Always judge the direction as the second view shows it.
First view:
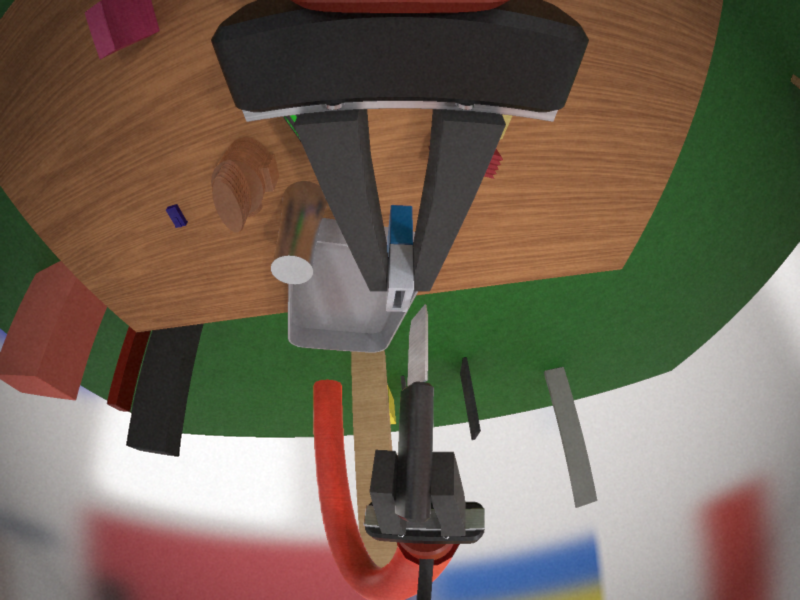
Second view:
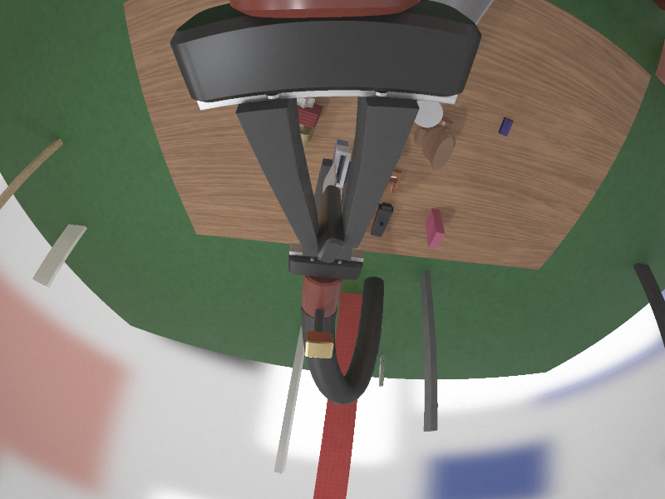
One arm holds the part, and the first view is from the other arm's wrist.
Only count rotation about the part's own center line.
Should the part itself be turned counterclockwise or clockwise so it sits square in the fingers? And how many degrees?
Counterclockwise, 25°
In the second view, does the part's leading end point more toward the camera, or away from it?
Away
